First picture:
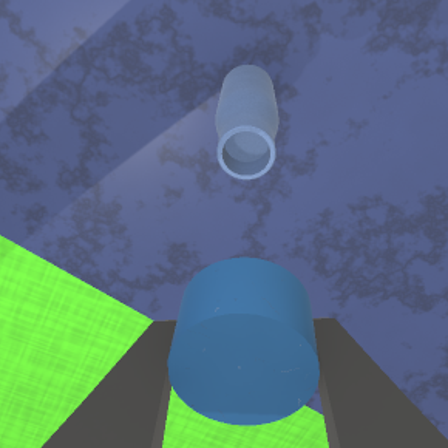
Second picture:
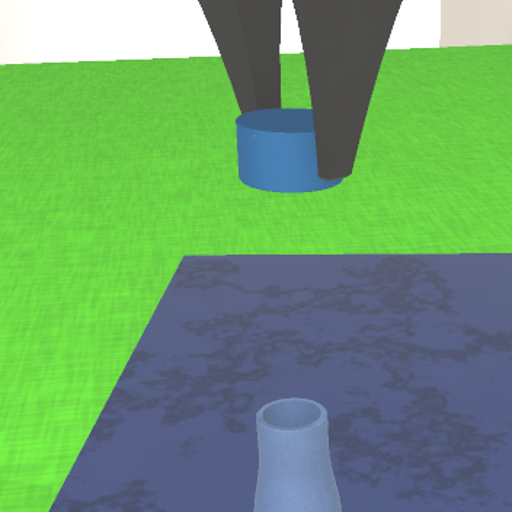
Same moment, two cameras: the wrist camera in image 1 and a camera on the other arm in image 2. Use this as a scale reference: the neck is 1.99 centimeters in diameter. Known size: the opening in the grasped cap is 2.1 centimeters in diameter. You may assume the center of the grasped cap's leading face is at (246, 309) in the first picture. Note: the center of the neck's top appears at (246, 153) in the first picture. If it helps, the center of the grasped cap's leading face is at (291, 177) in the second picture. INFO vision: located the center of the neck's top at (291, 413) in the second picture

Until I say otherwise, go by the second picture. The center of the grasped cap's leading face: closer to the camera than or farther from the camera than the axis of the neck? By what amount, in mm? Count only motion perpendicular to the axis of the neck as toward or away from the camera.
Farther, 2.7 mm
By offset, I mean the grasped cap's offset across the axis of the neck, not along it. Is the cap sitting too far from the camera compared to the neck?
Yes
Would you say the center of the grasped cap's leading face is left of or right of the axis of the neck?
Right
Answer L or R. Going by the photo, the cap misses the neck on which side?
R
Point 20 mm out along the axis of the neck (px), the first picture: (245, 182)
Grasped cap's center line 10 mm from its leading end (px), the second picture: (290, 135)
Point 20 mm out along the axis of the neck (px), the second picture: (287, 347)
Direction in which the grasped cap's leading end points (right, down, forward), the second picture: [-0.02, 0.84, 0.54]
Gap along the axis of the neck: 63.9 mm
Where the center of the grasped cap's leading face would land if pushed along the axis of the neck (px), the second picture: (304, 408)
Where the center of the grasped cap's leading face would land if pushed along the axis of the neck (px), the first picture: (247, 166)
